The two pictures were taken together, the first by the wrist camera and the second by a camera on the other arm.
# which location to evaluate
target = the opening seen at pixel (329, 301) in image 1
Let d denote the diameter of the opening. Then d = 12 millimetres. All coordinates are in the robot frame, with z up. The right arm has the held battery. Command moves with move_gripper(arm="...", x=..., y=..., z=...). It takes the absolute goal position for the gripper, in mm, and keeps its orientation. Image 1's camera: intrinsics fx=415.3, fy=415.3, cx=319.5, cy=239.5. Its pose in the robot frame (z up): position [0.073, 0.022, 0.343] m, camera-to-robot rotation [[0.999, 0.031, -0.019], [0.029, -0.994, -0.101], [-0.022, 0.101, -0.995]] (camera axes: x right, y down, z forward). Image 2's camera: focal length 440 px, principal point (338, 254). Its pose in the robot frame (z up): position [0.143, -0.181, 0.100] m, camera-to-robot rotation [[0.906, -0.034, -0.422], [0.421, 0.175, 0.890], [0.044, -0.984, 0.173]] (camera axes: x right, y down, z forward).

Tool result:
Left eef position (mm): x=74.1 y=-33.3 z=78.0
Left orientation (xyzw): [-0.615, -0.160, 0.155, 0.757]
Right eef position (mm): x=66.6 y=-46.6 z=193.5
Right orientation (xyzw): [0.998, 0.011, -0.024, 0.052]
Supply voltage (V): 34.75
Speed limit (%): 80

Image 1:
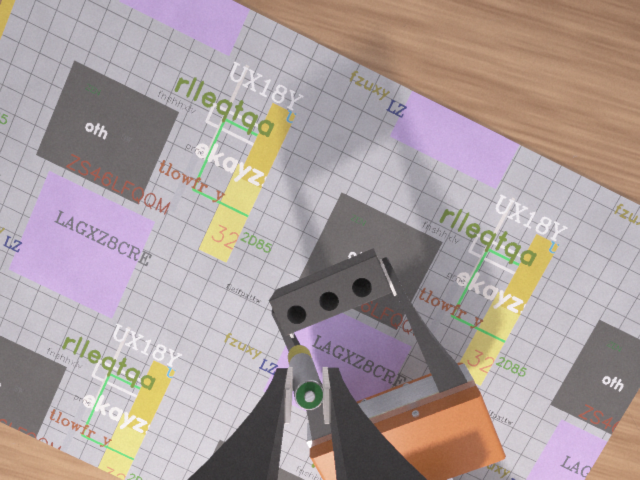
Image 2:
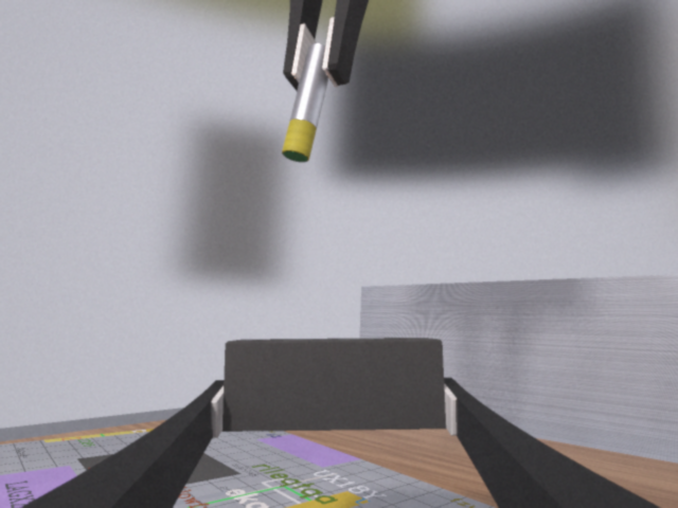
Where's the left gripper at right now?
x=74.1 y=-33.3 z=78.0
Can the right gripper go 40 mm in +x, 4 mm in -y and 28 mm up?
move_gripper(arm="right", x=106.6, y=-50.6, z=221.5)
